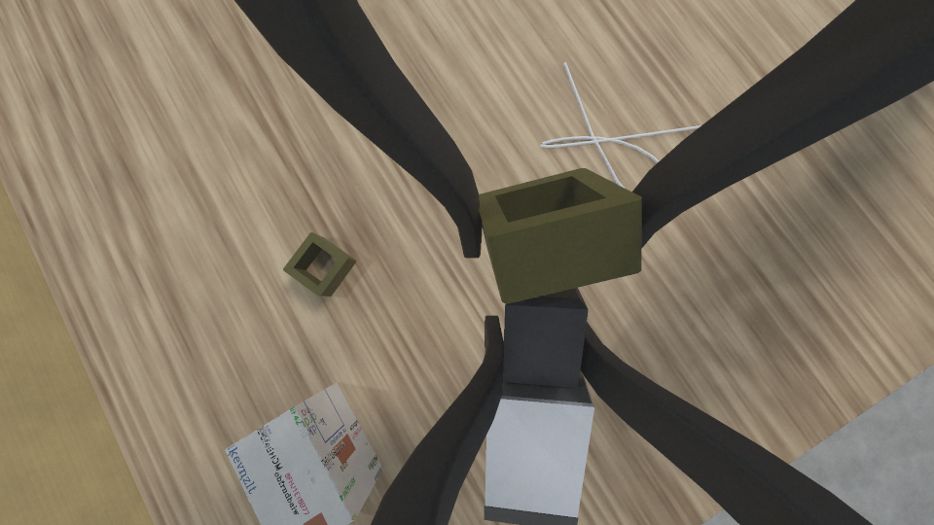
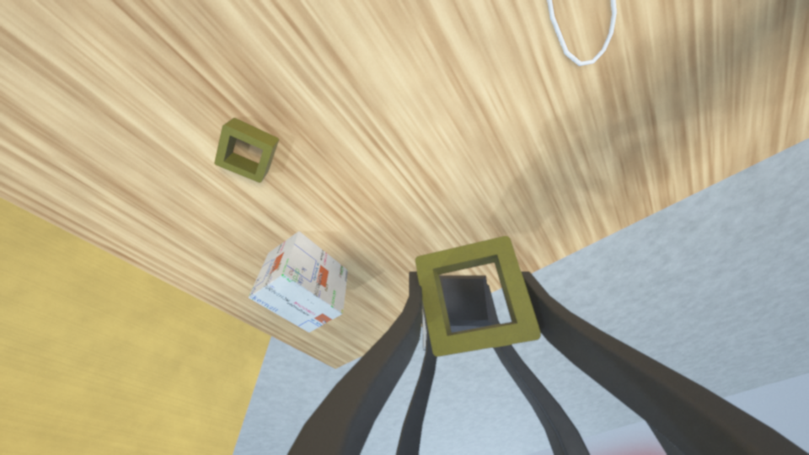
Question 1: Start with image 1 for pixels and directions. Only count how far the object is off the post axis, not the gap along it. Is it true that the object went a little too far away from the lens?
No
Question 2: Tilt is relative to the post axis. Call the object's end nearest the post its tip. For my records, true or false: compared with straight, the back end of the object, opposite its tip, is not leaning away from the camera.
True
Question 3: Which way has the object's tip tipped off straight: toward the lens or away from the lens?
Away from the lens, by 12°.
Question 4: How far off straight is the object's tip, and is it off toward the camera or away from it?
12°, away from the camera
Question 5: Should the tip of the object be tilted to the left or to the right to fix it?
The tip should be tilted to the left.
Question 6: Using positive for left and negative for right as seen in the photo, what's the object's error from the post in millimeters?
-1.8 mm
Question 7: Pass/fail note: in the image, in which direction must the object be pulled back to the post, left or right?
Left
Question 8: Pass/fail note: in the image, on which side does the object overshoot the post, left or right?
Right
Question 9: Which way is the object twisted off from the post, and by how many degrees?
Counterclockwise, 10°
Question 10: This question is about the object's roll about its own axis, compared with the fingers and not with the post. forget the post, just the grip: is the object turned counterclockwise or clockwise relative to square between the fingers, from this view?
counterclockwise
